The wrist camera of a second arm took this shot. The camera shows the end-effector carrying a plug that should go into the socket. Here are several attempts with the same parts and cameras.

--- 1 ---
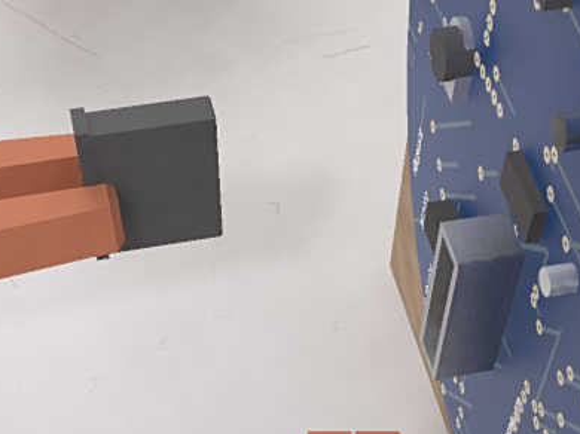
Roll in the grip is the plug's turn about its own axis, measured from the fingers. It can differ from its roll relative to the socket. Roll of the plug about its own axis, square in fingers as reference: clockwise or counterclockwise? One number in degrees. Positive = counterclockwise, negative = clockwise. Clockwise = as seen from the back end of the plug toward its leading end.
0

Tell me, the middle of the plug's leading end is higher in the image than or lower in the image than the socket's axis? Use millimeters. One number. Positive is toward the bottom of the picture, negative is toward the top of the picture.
-23.7

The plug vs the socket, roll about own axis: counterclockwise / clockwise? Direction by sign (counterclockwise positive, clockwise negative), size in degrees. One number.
3
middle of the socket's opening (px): (437, 305)

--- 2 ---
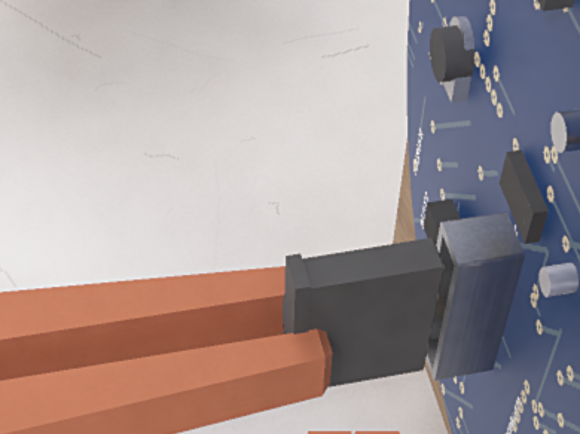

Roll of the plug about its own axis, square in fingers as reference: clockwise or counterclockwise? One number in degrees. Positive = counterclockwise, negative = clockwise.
0

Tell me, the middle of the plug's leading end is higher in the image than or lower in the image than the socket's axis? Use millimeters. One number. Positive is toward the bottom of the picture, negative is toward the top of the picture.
0.0

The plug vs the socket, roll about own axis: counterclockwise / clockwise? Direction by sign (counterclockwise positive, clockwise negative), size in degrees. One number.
0
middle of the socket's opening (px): (437, 305)

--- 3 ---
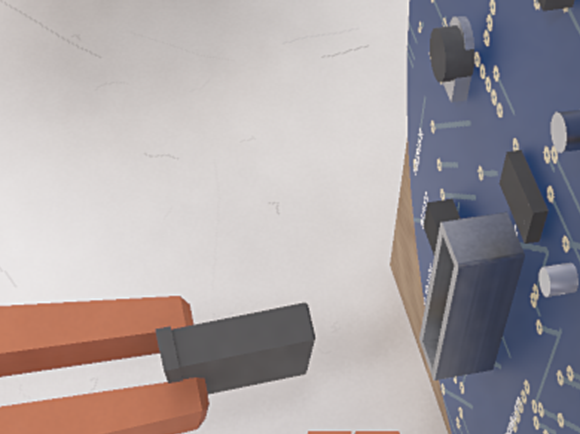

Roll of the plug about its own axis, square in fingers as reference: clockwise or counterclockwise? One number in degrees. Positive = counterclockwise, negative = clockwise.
-6

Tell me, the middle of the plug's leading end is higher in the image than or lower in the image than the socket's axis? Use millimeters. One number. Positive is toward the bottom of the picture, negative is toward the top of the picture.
1.7

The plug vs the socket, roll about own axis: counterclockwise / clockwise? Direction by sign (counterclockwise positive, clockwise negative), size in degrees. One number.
-23
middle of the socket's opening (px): (437, 305)

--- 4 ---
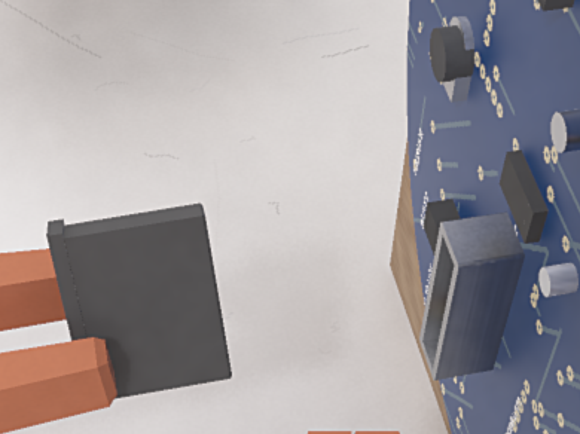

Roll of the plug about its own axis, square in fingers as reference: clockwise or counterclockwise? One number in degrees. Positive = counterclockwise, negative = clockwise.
29

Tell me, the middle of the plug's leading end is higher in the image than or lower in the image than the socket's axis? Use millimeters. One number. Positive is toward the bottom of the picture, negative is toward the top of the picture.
-6.5

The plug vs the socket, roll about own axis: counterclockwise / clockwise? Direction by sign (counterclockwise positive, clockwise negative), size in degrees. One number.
29
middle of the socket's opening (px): (437, 305)

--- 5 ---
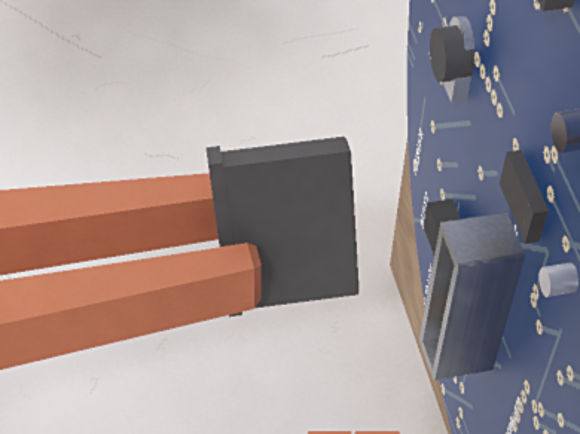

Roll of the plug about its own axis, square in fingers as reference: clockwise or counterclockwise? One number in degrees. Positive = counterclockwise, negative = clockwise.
21

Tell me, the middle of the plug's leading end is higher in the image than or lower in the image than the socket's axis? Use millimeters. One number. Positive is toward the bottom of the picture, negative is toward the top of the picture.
-14.0

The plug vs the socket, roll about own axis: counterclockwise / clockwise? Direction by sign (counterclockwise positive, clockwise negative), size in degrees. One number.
20
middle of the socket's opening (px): (437, 305)

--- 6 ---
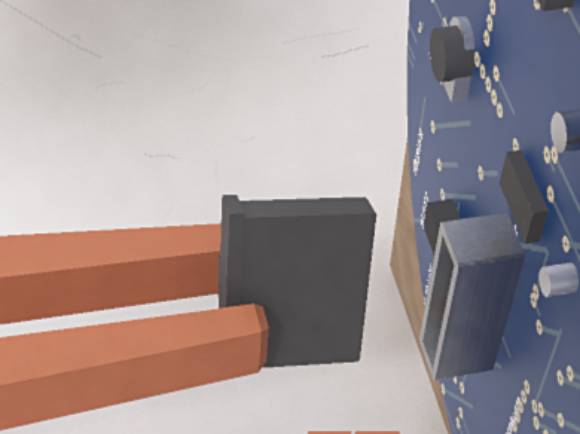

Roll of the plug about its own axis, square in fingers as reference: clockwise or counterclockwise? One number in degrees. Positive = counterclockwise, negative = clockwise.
21

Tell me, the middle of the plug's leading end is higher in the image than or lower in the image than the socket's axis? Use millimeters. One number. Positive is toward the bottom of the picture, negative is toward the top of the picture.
-4.9

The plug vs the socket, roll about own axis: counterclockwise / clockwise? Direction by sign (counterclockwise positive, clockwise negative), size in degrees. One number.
21
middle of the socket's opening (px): (437, 305)

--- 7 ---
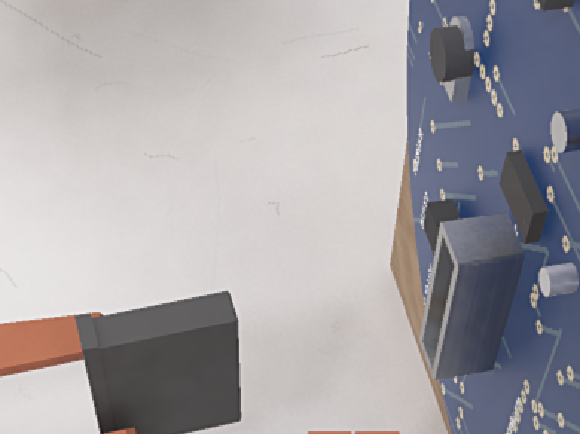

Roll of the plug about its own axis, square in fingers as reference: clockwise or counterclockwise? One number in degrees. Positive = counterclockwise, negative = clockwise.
30

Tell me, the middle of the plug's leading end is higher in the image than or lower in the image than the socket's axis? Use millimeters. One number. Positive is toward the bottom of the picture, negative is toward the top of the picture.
2.5

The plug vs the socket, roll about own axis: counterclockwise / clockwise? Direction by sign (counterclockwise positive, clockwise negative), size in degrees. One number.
1
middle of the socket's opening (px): (437, 305)

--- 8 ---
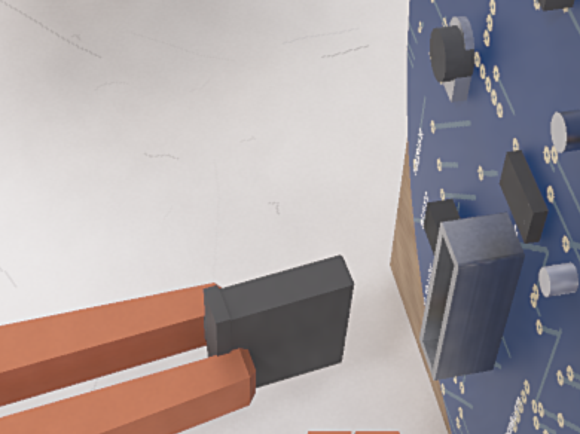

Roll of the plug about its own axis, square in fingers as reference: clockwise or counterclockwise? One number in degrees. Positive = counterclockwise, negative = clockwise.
0

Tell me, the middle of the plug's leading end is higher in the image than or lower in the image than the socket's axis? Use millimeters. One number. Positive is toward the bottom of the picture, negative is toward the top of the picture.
-1.5

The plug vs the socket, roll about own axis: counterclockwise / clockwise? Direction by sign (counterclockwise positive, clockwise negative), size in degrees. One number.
-8
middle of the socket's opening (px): (437, 305)
